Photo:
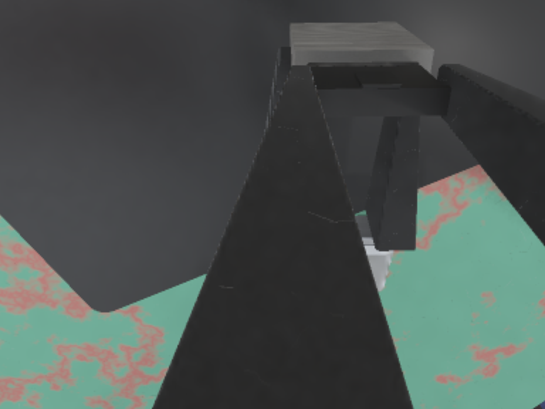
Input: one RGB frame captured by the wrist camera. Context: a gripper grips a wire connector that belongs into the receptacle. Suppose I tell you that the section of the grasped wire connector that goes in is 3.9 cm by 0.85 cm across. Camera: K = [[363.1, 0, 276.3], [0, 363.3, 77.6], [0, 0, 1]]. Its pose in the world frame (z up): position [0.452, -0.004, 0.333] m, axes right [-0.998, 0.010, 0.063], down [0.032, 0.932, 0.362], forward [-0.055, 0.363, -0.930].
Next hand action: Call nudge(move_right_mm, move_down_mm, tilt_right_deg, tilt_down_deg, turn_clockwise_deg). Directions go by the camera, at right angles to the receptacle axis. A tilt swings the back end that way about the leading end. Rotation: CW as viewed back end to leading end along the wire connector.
nudge(0.0, 0.0, 0, 0, 0)

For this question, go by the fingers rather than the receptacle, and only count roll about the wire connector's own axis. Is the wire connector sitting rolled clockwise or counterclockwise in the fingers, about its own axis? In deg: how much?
0 degrees

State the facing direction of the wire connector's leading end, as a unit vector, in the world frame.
[-0.06, 0.00, -1.00]

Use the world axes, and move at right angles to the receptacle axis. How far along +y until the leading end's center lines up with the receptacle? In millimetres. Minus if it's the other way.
0

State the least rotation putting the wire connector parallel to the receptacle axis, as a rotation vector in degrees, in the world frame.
[0, 0, 0]

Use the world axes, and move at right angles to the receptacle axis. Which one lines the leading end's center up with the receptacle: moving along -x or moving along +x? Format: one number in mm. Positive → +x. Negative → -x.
0

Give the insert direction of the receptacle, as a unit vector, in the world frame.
[-0.06, 0.00, -1.00]

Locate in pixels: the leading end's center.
[364, 77]

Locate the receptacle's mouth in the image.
[362, 74]

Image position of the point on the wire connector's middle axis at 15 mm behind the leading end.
[375, 95]

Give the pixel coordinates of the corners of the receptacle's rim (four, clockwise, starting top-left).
[306, 62], [419, 61], [416, 85], [306, 86]

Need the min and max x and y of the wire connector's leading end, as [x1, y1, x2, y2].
[307, 65, 422, 89]

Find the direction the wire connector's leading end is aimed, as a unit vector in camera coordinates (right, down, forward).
[0.00, -0.37, 0.93]

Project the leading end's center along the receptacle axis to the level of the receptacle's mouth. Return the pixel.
[362, 74]

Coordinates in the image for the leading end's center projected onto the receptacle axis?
[364, 77]
